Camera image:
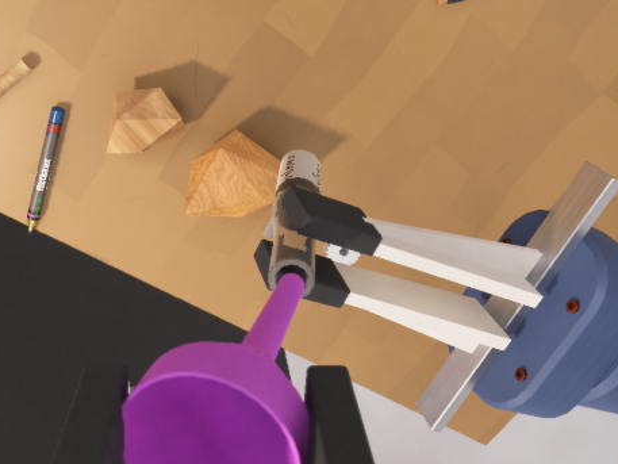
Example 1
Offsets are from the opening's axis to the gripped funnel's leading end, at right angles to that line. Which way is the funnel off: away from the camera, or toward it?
toward

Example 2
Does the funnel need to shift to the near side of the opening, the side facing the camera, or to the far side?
far

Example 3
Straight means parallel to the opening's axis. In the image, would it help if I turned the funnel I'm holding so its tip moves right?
No

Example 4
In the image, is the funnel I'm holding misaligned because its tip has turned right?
Yes
